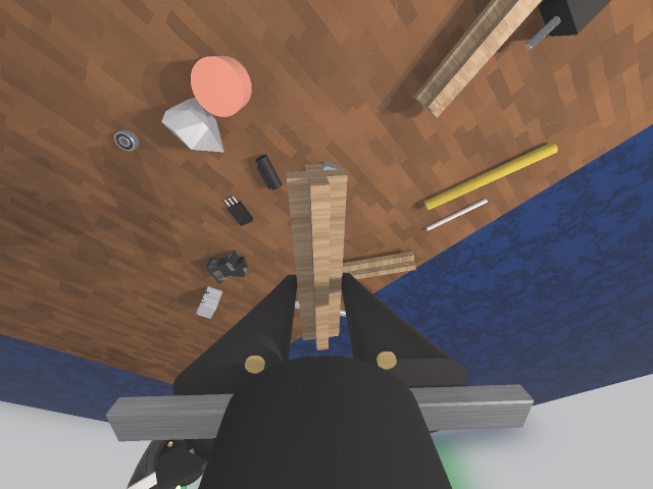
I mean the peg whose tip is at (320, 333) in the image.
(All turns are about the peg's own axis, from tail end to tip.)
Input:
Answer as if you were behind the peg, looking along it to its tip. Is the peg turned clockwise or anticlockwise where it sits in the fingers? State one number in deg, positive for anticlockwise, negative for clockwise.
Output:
6
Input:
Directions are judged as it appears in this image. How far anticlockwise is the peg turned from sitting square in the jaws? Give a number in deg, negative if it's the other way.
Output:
6
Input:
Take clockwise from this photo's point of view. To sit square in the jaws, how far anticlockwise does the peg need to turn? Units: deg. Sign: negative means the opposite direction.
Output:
-6
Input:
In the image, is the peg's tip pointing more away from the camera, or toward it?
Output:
away
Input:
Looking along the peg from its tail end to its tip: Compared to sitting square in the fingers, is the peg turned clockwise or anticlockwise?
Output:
anticlockwise
